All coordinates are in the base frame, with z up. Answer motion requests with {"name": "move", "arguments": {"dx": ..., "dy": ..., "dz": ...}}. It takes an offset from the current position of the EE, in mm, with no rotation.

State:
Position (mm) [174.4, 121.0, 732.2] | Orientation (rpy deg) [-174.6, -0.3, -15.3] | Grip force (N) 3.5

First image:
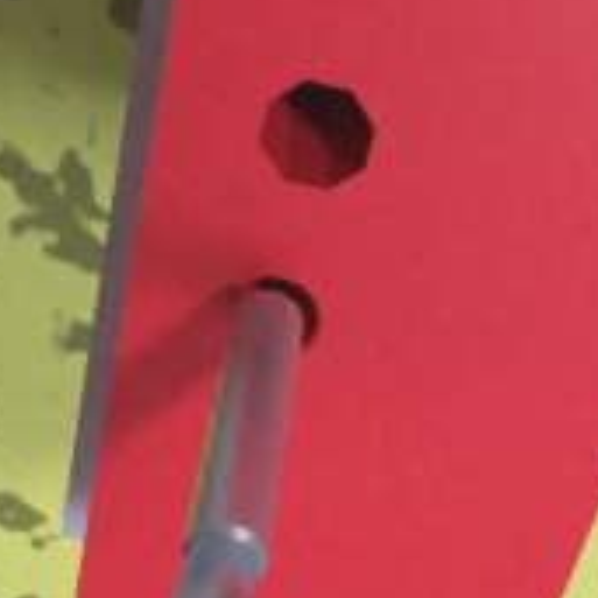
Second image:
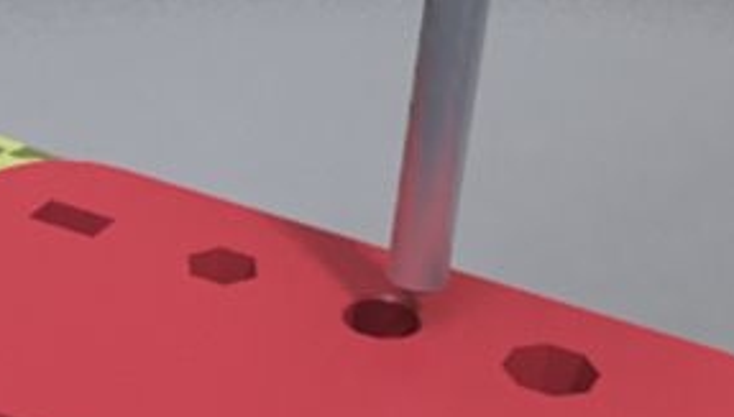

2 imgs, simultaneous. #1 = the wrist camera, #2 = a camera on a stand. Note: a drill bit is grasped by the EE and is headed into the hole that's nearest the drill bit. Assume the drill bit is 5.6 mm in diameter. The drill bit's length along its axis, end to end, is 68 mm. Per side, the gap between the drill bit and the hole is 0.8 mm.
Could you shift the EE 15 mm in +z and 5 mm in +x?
{"name": "move", "arguments": {"dx": 5.0, "dy": 0.0, "dz": 15.0}}
